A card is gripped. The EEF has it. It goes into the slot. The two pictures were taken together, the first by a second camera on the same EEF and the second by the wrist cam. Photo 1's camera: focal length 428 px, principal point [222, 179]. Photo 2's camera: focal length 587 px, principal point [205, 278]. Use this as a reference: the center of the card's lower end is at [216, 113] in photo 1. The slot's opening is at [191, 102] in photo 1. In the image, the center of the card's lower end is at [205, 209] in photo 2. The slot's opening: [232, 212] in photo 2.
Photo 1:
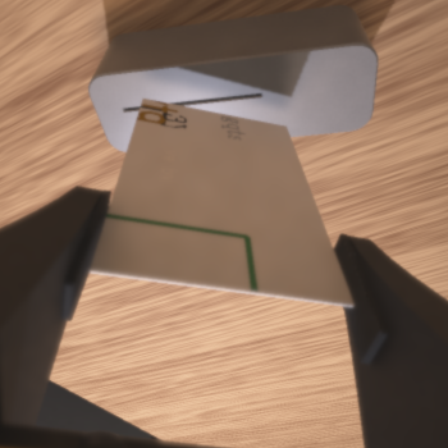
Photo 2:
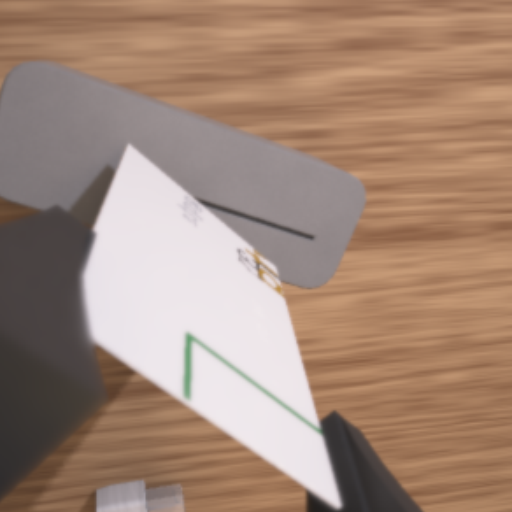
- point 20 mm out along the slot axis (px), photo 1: [186, 133]
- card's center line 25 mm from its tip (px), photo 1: [218, 145]
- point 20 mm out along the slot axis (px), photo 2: [247, 231]
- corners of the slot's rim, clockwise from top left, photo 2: [147, 183], [311, 236], [309, 239], [146, 187]
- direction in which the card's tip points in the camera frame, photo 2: [-0.01, -0.46, 0.89]
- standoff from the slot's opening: 9 mm
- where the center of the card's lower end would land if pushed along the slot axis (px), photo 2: [200, 202]
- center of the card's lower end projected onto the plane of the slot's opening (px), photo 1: [217, 100]

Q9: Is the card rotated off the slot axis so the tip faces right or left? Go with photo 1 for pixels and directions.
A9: left

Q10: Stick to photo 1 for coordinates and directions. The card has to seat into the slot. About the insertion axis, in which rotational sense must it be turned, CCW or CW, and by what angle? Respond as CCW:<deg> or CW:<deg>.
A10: CCW:21

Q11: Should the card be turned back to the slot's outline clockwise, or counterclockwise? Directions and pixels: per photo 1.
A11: counterclockwise

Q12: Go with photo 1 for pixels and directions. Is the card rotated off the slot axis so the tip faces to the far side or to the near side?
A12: far side

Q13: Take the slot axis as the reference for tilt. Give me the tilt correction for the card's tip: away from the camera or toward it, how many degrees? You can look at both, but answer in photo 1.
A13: Toward the camera, 10°

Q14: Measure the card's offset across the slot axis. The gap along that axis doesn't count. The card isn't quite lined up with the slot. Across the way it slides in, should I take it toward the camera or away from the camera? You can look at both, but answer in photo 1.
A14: away

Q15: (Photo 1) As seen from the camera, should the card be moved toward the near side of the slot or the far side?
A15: far
